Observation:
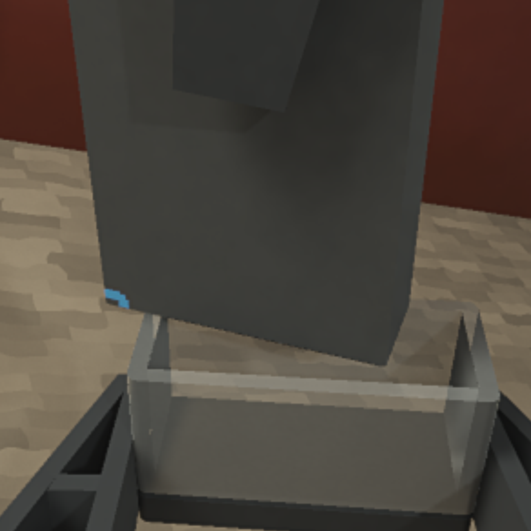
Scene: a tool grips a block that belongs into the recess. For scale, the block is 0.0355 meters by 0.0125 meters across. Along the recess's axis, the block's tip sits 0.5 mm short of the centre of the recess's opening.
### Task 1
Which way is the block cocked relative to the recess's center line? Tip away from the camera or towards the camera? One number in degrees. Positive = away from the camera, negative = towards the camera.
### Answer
0
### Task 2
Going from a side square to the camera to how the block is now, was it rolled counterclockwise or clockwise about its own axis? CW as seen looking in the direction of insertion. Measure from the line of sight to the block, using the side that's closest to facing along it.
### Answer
clockwise
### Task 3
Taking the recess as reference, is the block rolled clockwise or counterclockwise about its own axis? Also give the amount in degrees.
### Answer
16° clockwise
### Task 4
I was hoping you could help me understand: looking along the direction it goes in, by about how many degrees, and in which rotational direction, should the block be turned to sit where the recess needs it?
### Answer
16° counterclockwise
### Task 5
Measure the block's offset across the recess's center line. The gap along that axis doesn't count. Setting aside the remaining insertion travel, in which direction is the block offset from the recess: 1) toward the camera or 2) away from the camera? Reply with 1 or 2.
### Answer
2
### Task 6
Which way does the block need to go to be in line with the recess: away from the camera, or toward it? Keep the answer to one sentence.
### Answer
It needs to go toward the camera.
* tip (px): [256, 309]
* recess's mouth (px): [311, 338]
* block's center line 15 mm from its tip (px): [256, 203]
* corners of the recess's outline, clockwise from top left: [166, 295], [462, 311], [479, 388], [146, 368]
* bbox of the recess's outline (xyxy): [146, 295, 479, 388]
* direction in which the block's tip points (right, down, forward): [0.02, 0.84, 0.55]
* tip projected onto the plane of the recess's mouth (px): [256, 312]
